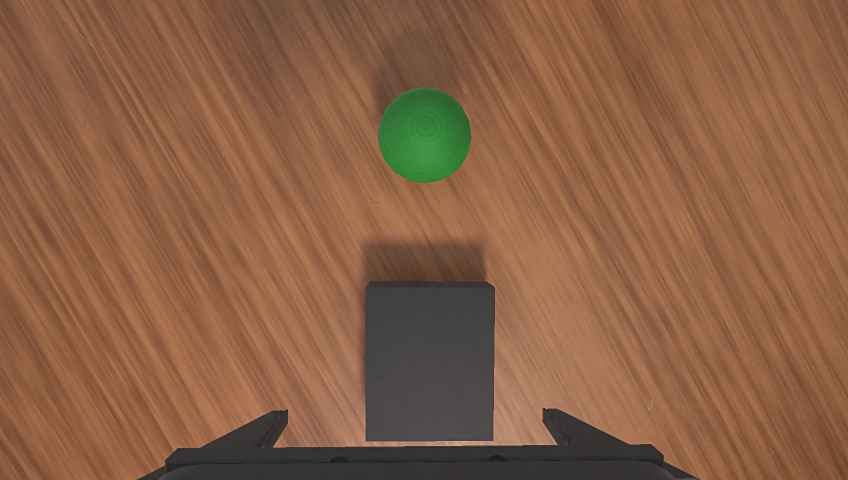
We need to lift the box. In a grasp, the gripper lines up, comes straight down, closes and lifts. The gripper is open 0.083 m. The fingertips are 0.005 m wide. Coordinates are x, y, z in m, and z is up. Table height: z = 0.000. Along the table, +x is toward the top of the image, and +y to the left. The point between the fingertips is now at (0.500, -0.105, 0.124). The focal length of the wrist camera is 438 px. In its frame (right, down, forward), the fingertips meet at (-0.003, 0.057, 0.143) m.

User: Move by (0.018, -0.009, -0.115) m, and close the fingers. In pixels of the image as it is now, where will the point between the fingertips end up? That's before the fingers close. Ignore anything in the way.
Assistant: (430, 299)

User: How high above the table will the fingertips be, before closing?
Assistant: 0.009 m

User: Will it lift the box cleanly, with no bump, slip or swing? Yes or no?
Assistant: Yes
